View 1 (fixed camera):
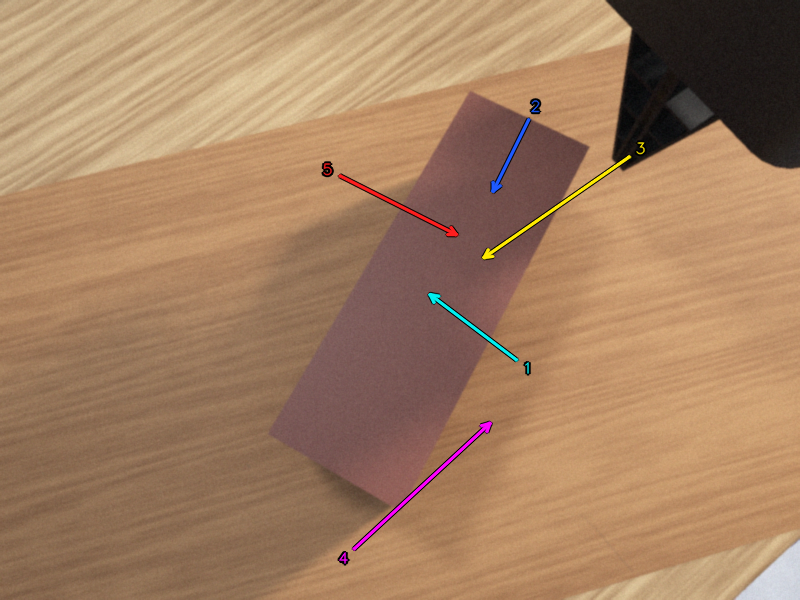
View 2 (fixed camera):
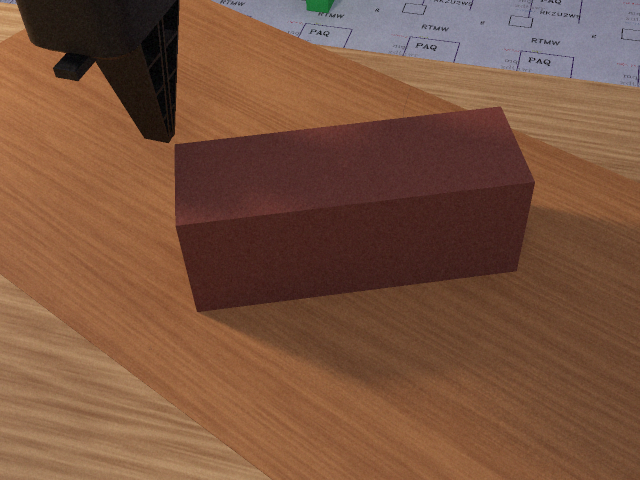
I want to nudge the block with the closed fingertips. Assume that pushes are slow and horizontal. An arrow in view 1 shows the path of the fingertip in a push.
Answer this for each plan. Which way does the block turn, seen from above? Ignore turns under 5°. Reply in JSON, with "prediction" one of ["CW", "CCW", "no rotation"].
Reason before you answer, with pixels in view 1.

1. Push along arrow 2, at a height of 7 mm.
Center of mass: (434, 301)
Path: (528, 119) to (493, 191)
The line of the push goes through the center of mass.
That leaves almost no lever to turn it.
Answer: {"prediction": "no rotation"}
